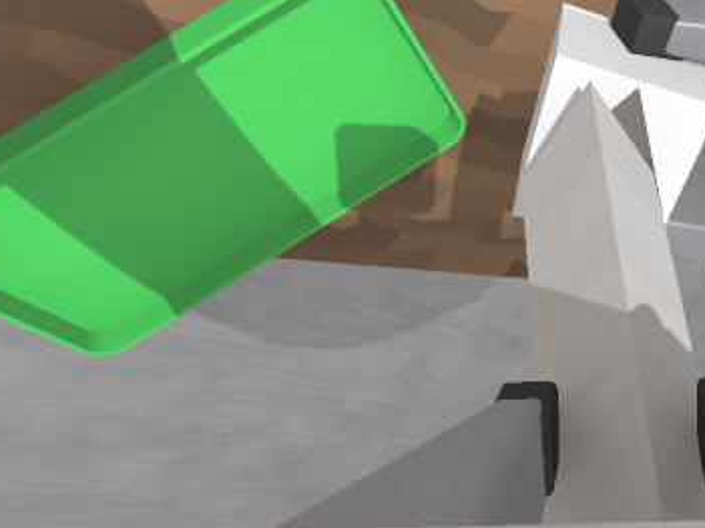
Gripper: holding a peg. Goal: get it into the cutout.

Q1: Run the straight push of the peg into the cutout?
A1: Not yet. Swing the peg's tail end 7° left and 13° closer to the camera, pivoting on its tip. Roll it 17° clockwise, as seen from its tail end. Shift the peg 4.9 mm right and 6.9 mm farther from the camera. Then slide it straight in.
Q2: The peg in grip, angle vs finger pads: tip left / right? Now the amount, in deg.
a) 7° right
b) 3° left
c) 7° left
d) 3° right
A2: c
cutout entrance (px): (610, 164)
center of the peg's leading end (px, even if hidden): (588, 143)
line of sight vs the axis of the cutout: 31°
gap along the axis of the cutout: 3.4 mm
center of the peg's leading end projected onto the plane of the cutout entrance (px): (588, 135)
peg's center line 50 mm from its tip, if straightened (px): (581, 299)
